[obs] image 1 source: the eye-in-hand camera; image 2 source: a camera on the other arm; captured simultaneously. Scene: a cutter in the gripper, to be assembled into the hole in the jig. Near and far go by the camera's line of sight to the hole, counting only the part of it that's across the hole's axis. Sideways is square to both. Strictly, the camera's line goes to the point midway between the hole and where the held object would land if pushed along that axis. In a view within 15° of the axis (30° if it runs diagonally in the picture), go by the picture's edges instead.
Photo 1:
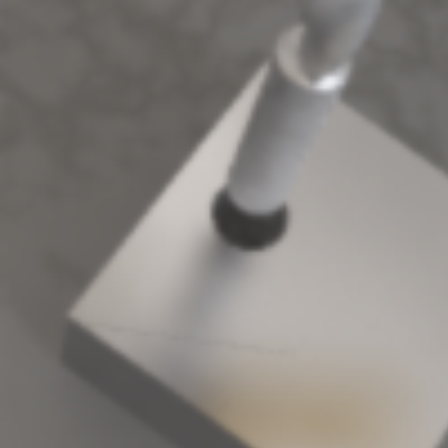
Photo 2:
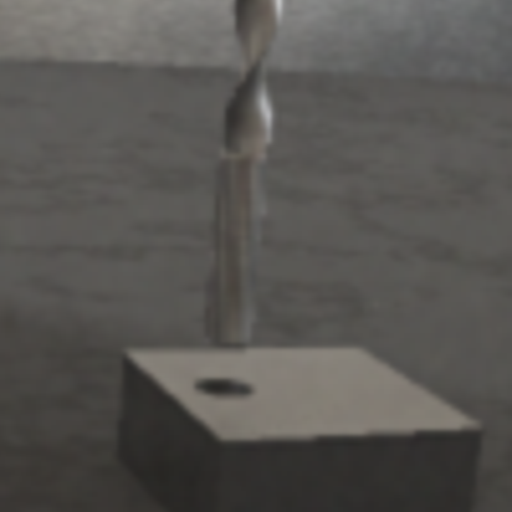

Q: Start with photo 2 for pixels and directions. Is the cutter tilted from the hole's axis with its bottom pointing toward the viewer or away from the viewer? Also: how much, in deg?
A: 0°
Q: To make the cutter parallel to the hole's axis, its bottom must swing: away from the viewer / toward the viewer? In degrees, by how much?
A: 0°
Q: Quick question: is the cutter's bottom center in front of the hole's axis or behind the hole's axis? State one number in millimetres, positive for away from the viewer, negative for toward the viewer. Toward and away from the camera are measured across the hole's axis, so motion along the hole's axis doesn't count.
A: -0.7
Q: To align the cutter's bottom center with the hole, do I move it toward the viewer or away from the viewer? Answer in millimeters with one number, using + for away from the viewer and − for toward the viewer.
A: 0.7
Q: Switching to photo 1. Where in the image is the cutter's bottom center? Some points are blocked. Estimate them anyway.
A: (256, 186)
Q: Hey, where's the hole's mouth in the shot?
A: (249, 213)
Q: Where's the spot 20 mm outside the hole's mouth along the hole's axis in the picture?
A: (283, 140)
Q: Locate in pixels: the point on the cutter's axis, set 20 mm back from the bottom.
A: (292, 105)
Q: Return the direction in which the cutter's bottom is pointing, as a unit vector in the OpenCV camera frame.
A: [0.00, 0.24, 0.97]
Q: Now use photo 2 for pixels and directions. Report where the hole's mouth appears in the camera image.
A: (224, 388)
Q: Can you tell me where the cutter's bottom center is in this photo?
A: (226, 342)
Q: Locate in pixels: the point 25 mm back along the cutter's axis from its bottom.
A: (240, 189)
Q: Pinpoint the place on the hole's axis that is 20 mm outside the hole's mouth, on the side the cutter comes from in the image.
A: (236, 268)
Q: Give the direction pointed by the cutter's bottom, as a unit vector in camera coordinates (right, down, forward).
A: [-0.09, 0.98, 0.18]
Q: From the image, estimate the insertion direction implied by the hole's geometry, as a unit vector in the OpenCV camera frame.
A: [-0.09, 0.98, 0.19]
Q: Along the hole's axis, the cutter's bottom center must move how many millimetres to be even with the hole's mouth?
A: 7.9 mm
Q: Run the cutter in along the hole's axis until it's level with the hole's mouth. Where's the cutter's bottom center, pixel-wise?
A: (221, 389)
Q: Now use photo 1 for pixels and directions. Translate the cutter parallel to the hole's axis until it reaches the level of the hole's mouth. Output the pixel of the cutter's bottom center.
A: (243, 213)
